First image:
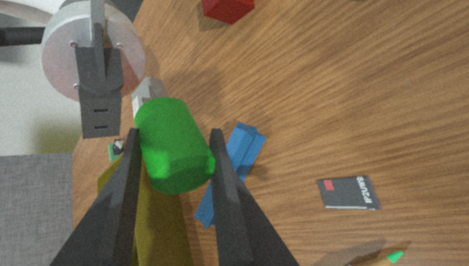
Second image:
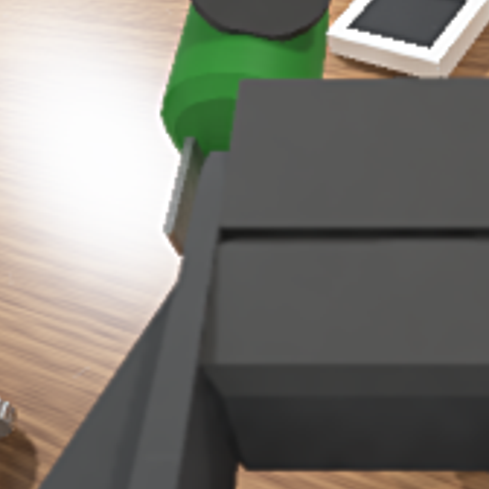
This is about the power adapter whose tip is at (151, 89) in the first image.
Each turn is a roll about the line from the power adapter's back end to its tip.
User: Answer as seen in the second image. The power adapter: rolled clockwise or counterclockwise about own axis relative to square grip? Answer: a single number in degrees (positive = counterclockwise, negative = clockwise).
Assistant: +23
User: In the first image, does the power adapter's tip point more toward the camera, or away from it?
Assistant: Away
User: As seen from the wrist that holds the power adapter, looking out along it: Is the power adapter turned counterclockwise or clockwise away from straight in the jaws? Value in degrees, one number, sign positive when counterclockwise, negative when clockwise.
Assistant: -23
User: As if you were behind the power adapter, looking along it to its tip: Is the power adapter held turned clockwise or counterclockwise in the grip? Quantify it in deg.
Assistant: Clockwise, 23°
